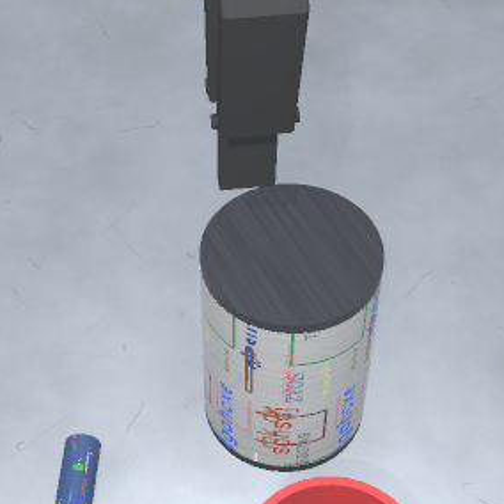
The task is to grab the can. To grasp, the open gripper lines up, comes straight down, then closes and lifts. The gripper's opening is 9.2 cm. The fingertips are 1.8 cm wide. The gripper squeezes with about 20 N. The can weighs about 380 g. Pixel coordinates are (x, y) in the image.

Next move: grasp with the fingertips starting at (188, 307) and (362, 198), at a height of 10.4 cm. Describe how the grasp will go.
It's held firmly, and lifts cleanly.
